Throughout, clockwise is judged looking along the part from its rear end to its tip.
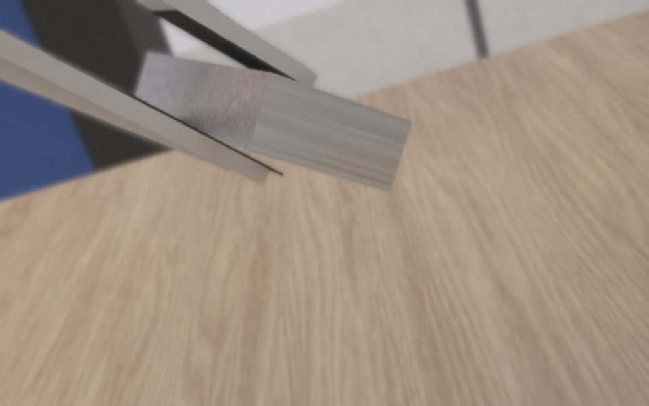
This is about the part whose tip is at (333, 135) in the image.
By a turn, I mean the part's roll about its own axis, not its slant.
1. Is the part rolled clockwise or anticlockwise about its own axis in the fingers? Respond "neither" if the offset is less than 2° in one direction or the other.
clockwise
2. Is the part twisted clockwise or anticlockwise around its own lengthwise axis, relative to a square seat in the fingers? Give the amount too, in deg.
clockwise, 11°
